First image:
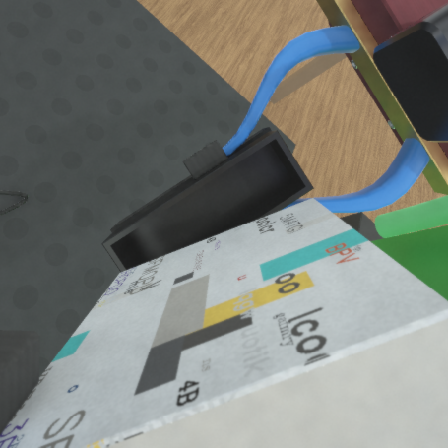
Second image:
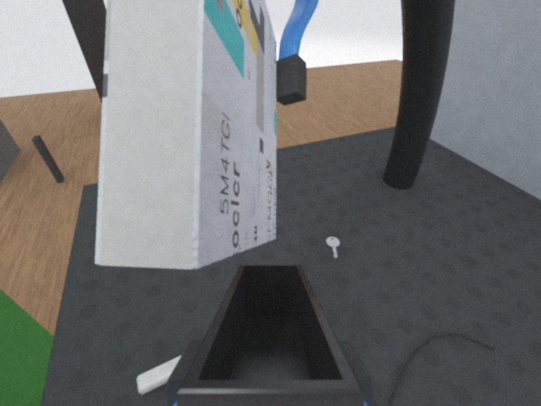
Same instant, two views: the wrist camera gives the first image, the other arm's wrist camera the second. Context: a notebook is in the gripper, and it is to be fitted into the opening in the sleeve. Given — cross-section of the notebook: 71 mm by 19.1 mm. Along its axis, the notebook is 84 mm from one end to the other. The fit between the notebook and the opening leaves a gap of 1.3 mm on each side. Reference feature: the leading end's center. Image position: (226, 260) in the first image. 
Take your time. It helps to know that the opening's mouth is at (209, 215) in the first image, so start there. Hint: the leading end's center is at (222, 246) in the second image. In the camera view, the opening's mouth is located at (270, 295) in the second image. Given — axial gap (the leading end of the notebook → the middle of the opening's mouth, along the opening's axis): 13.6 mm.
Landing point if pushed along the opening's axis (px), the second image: (222, 293)
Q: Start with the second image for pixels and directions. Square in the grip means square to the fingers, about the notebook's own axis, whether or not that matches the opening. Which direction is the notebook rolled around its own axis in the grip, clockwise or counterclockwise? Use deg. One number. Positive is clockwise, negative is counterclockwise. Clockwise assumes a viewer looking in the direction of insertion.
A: -23
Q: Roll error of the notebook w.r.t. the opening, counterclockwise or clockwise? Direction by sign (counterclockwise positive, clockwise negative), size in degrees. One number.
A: -11
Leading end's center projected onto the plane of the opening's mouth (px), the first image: (224, 250)
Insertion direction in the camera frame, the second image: [0.00, 1.00, 0.00]
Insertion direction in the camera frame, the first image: [-0.05, -0.02, 1.00]
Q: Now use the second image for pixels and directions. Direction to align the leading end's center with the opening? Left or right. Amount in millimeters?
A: Right, 13.8 mm
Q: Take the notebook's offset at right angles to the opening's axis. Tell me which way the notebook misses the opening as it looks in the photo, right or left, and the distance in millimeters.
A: Left, 13.8 millimeters
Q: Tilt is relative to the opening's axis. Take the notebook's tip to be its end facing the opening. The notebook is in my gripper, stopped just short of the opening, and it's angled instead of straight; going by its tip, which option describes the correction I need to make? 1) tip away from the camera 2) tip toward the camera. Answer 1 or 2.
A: 1
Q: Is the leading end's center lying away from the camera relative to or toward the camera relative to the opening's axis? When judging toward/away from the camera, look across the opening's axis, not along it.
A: Away
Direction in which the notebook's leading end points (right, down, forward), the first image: [0.00, -0.05, 1.00]
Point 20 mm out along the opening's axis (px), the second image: (270, 225)
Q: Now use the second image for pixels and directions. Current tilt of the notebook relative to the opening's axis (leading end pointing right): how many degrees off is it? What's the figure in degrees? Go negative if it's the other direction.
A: -1
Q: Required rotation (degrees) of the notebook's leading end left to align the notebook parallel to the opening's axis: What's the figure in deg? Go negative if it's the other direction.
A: -1
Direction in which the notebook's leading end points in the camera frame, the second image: [-0.01, 1.00, -0.06]
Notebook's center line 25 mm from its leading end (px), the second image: (224, 162)
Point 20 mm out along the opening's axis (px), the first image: (209, 227)
